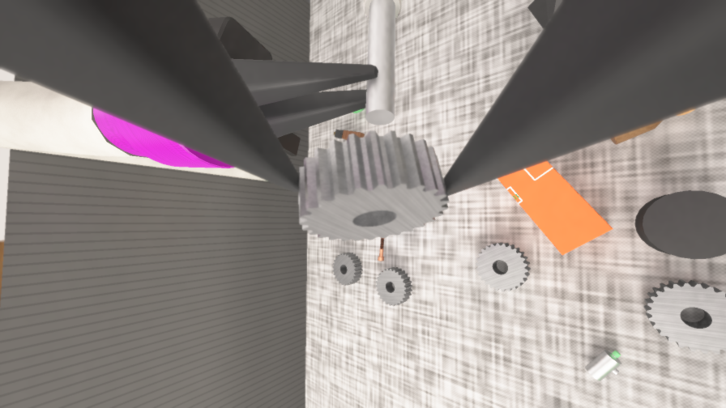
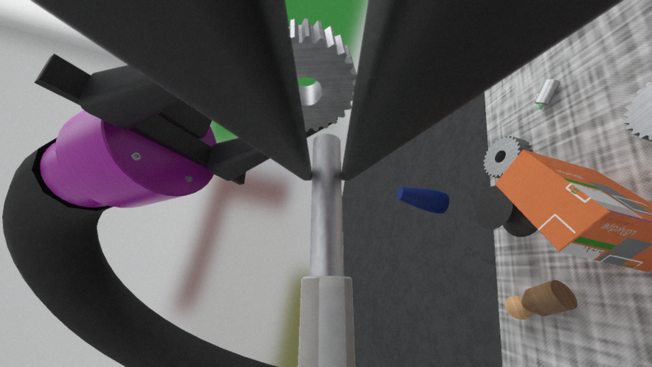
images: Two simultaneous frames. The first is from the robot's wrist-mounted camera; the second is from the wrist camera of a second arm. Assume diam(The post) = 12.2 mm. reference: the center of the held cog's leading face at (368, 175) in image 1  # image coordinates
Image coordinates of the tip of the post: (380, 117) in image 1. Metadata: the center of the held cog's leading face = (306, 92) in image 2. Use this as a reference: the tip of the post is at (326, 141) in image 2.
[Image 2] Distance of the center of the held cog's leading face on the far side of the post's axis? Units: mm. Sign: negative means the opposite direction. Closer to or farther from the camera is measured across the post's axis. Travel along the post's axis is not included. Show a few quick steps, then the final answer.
Image 2: leading end at (306, 92), post at (326, 141)
Image 1: leading end at (368, 175), post at (380, 117)
Let g be the gap along the axis, d the offset away from image 2's camera, and s the offset to the right in image 2
s ≈ -9.8 mm
In image 2 it looks 23.9 mm out along the axis: 0.83 g - 0.56 d - 0.03 s = 23.9
In image 1 it looks -3.9 mm across the axis (right is positive): 0.89 d + 0.46 s = -3.9
Solving: g = 28.9 mm, d = 0.7 mm
So: 0.7

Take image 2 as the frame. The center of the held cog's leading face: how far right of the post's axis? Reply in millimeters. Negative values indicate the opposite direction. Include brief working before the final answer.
Leading end at (306, 92), post at (326, 141)
Gap along the axis ≈ 28.9 mm
Pushed straight on, it lands at (304, 142)
Its miss has a component of 22.2 px left
Scale that way ≈ 2.26 px/mm
Offset = 22.2 / 2.26 = 9.8 mm
So: -9.8

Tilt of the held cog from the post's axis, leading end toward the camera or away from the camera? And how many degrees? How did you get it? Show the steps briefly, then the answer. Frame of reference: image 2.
Leading end at (306, 92)
10 mm back along its center line: (305, 80)
If it were straight, that would be at (307, 76)
The difference has a component of 3.5 px away from the camera
At about 1.58 px/mm, that's 3.5 / 1.58 = 2.2 mm
Its rear end leans asin(2.2 / 10) = 13° that way, so its leading end points toward the camera
So: toward, 13°

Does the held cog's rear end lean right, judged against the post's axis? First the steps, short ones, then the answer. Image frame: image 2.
Leading end at (306, 92)
10 mm back along its center line: (305, 80)
If it were straight, that would be at (307, 76)
The difference has a component of 1.4 px left
At about 1.97 px/mm, that's 1.4 / 1.97 = 0.7 mm
Its rear end leans asin(0.7 / 10) = 4° that way, so its leading end points right
So: no
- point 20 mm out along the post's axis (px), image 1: (379, 162)
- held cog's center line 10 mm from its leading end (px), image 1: (371, 199)
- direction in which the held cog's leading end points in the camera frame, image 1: [-0.12, -0.92, 0.38]
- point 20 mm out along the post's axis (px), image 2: (326, 106)
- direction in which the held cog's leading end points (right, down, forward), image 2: [0.08, 0.81, -0.58]
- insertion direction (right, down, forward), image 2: [0.00, 0.92, -0.39]
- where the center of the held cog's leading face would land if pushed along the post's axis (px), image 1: (370, 105)

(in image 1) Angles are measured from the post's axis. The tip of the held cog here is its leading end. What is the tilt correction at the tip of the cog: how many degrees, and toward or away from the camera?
10° toward the camera

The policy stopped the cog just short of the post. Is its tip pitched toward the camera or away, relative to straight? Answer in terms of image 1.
Its tip is pitched away from the camera.

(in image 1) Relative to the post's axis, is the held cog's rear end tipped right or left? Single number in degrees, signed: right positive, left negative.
9

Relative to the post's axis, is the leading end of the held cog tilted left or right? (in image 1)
left
